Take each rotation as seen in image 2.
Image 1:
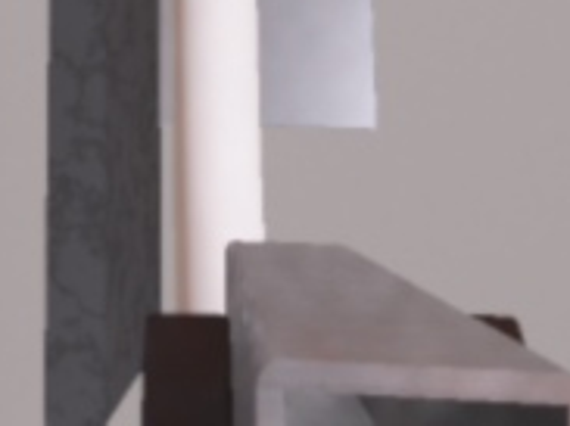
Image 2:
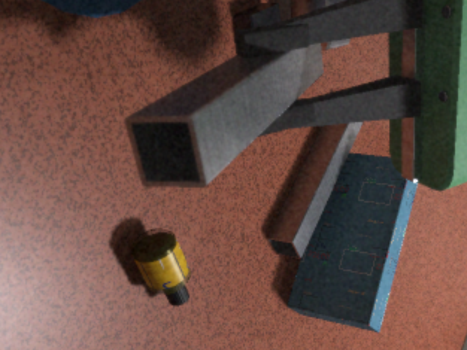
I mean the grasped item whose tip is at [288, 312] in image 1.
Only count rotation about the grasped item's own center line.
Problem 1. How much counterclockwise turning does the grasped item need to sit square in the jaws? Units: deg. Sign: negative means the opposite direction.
-2

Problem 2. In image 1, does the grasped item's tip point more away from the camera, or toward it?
away
